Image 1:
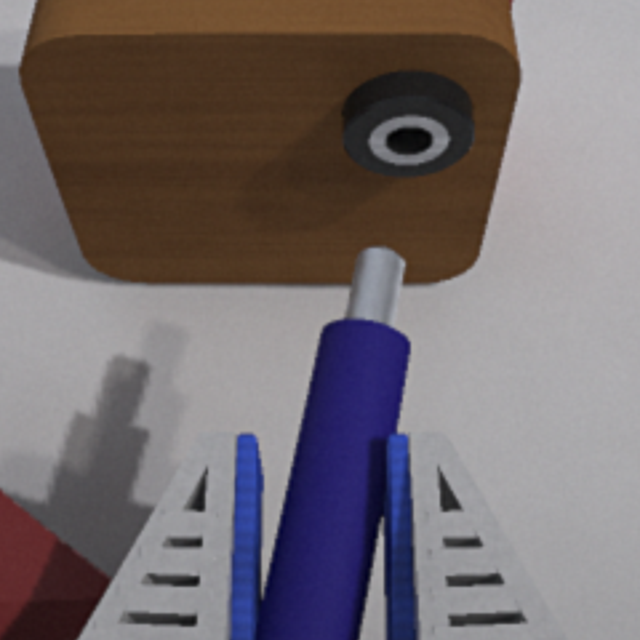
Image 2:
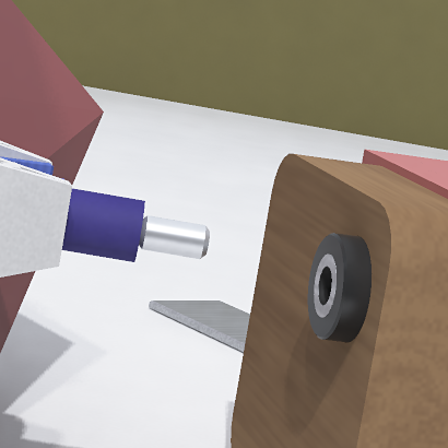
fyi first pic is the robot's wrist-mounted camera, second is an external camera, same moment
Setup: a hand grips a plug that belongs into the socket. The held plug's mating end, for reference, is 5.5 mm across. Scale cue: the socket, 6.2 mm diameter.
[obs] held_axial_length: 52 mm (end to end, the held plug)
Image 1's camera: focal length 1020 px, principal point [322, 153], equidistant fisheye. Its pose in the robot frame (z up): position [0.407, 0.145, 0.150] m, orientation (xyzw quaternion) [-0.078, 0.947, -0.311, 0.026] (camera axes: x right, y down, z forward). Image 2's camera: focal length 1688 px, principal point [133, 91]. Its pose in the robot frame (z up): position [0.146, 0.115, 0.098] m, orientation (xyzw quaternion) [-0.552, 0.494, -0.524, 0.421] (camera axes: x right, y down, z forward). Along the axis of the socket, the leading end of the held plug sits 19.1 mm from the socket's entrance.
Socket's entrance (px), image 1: [409, 140]
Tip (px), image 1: [381, 255]
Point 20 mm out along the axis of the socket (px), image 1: [417, 278]
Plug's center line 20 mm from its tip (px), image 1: [351, 416]
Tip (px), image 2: [207, 243]
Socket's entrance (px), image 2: [325, 285]
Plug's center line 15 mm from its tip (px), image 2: [114, 227]
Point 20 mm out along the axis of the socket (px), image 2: [204, 271]
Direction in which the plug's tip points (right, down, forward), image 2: [0.98, 0.17, 0.03]
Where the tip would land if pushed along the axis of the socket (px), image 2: [320, 257]
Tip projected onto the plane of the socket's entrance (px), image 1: [376, 123]
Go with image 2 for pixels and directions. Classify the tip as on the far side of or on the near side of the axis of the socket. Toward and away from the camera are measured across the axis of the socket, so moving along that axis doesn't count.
Far side
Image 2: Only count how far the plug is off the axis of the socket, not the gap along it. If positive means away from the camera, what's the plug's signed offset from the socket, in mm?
+4 mm
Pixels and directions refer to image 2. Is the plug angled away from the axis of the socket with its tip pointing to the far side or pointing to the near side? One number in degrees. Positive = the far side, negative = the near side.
-10.6
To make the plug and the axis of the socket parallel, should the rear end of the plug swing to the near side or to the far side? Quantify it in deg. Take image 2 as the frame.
10.6° to the near side
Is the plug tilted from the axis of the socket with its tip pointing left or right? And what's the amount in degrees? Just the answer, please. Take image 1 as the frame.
10.8° right
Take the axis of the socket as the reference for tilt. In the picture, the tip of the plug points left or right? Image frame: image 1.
right
